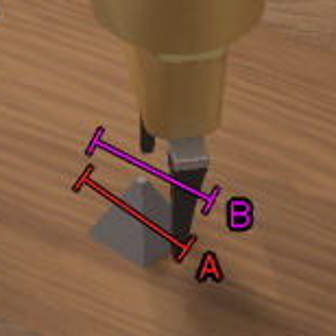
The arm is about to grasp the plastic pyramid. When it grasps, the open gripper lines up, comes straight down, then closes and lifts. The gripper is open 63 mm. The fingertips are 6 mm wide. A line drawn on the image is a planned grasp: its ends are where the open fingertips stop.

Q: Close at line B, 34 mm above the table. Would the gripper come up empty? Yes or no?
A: Yes
